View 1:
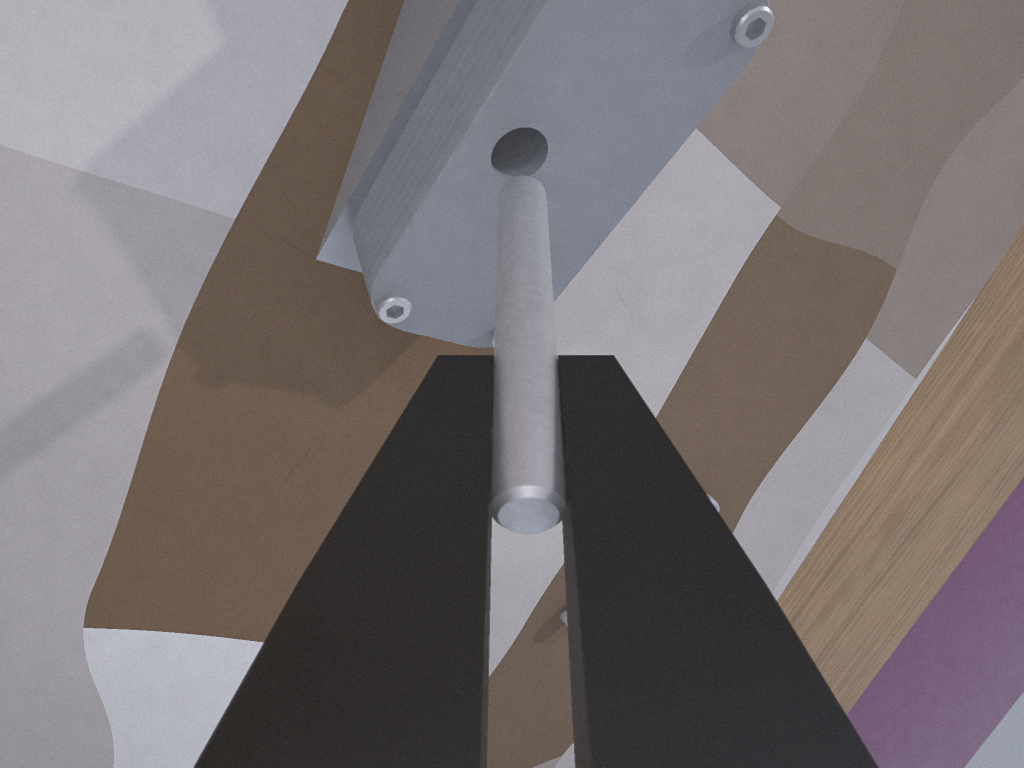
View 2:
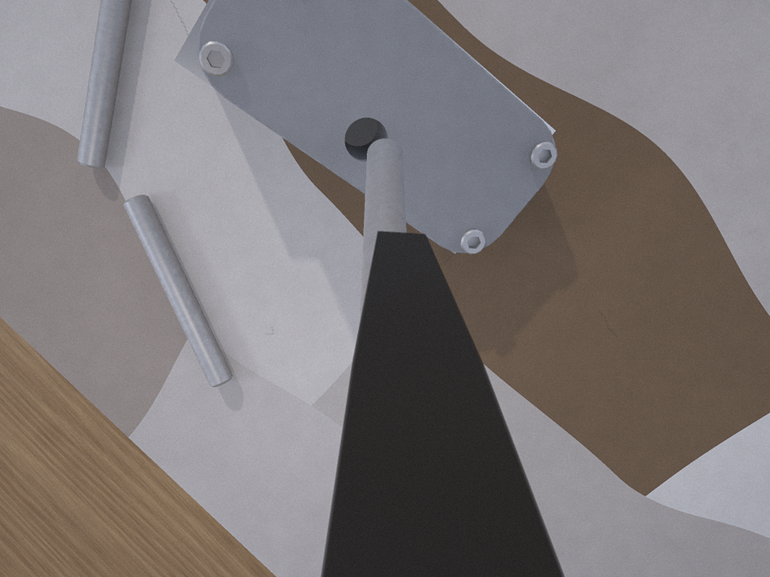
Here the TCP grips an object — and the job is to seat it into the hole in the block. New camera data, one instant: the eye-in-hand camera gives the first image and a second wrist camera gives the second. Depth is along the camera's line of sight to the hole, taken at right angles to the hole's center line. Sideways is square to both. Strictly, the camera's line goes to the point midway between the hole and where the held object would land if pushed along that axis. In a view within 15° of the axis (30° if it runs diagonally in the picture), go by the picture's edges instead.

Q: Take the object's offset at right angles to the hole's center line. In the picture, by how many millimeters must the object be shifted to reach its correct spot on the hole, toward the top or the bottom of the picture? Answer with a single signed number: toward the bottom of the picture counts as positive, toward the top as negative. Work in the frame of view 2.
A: -1.5 mm
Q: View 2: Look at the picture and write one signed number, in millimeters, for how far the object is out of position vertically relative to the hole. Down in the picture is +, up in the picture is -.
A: +1.5 mm
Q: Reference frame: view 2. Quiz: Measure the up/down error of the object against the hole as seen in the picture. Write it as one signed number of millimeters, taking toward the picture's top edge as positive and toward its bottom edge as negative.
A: -1.5 mm
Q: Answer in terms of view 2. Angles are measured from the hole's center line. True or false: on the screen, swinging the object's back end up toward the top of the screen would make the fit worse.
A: False
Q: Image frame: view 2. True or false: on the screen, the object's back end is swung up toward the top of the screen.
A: False
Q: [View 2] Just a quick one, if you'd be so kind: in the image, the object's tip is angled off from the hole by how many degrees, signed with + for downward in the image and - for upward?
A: -17°
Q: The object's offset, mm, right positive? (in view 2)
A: 3.0 mm
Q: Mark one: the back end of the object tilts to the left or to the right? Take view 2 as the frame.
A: left
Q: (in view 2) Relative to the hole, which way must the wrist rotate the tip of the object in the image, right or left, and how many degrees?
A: Left, 9 degrees
